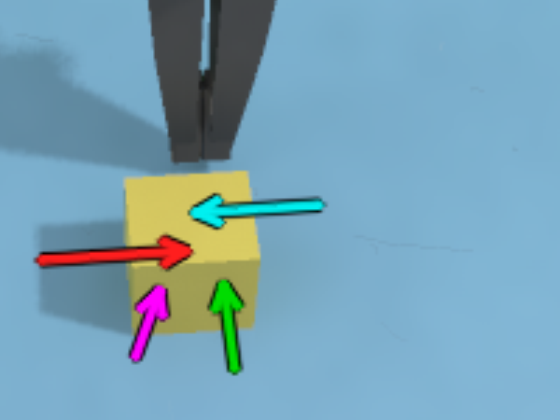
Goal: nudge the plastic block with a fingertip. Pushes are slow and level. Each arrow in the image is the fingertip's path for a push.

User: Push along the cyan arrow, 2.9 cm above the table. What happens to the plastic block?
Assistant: It slides, and turns counterclockwise by about 20° (seen from above).
